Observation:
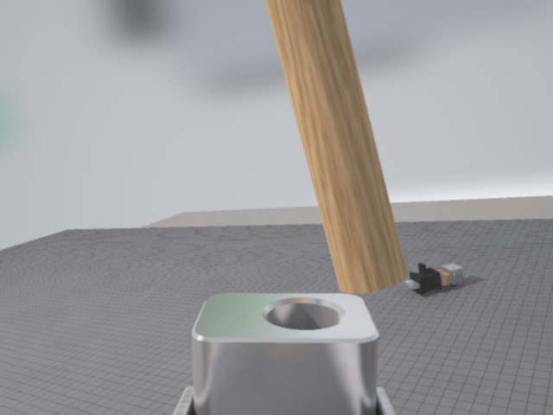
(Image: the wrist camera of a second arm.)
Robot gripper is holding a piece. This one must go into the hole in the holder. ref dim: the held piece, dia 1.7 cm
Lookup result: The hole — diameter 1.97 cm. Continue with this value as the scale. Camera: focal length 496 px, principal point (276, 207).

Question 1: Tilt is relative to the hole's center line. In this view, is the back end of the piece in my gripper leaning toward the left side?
Yes
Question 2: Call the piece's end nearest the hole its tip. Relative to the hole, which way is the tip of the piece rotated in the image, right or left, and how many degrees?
Right, 15 degrees
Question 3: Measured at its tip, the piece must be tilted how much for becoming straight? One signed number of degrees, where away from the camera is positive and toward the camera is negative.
+2°
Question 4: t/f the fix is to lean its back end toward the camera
true
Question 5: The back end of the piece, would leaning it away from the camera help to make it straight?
No
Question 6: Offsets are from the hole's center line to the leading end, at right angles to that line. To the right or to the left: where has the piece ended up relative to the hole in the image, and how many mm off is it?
To the right, 17 mm
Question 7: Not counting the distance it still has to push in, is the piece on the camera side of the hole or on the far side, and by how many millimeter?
On the camera side, 3 mm.
